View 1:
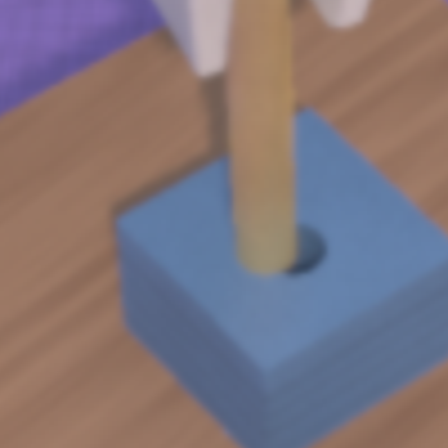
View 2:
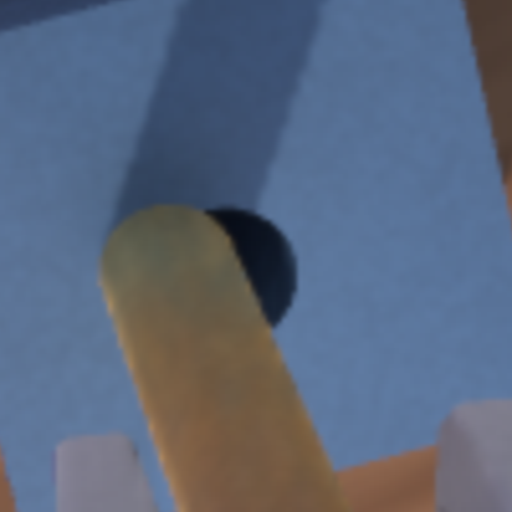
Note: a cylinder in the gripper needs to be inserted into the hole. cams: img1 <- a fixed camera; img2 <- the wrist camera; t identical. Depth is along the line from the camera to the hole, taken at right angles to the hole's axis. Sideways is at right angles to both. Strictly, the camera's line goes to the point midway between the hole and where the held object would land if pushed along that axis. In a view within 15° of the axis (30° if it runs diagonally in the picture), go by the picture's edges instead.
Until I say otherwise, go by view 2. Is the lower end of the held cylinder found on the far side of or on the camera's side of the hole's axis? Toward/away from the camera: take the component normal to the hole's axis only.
Camera's side
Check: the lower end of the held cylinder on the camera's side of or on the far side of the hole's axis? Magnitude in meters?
0.002 m to the camera's side
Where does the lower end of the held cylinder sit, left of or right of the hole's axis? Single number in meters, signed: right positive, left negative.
-0.002
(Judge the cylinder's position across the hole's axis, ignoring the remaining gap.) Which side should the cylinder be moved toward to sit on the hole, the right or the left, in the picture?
right
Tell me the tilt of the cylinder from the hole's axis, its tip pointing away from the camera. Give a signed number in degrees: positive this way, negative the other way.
1
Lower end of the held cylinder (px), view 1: (266, 251)
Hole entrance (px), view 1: (293, 248)
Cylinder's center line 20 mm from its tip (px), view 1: (261, 131)
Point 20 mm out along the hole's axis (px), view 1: (293, 128)
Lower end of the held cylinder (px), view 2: (167, 269)
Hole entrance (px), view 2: (224, 278)
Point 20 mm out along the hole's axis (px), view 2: (298, 432)
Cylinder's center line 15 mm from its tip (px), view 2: (210, 378)
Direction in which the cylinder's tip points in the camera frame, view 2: [-0.05, -0.25, 0.97]
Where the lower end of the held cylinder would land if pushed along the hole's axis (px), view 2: (166, 267)
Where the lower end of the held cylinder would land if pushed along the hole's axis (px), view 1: (266, 252)
